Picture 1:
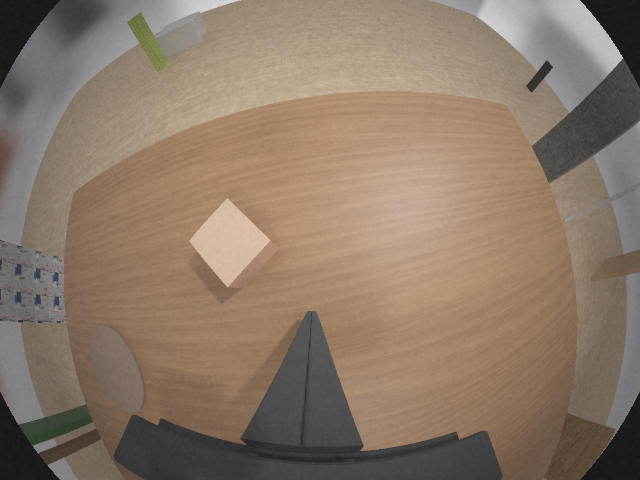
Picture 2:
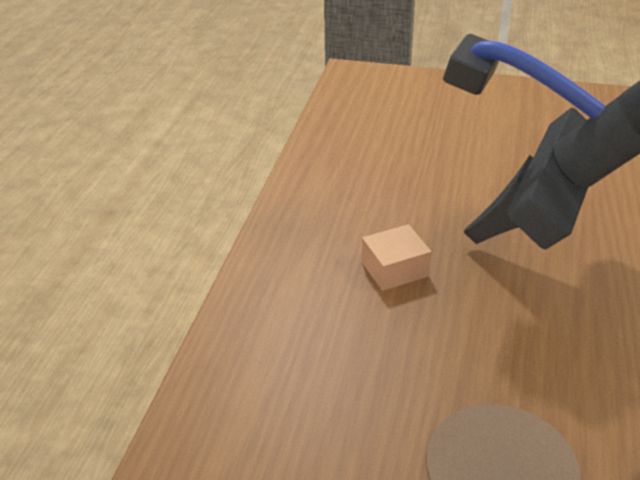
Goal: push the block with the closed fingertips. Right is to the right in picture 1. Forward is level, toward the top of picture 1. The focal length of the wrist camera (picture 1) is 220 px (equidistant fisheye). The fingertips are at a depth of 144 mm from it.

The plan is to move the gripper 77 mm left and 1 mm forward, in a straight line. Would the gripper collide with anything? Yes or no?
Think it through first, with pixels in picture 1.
Path of the gripper's tip: [312, 319] to [209, 310]
Height above the table: 11 mm to 11 mm
Nothing is in the way.
Answer: No

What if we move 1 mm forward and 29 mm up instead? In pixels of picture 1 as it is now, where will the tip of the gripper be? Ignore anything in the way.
[309, 323]

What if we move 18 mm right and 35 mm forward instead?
[337, 269]
